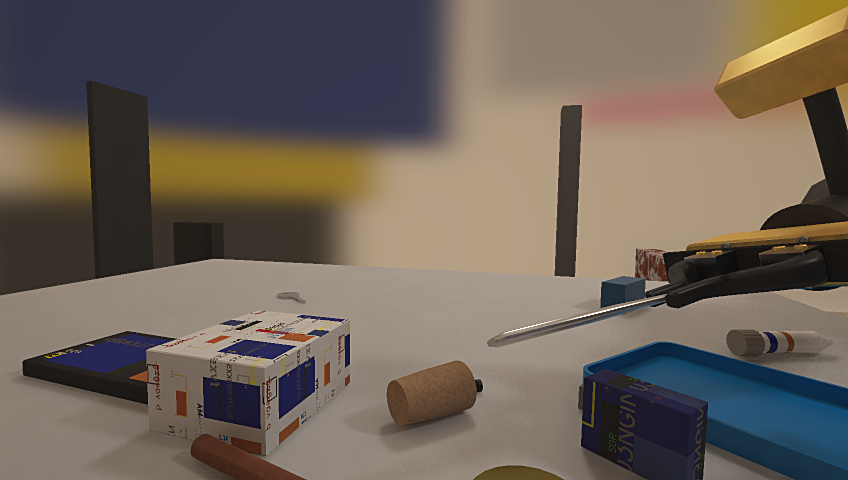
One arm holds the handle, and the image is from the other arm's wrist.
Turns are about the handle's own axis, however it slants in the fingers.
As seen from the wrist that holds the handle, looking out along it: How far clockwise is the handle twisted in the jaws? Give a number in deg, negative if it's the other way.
+23

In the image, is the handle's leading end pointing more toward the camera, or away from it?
Toward
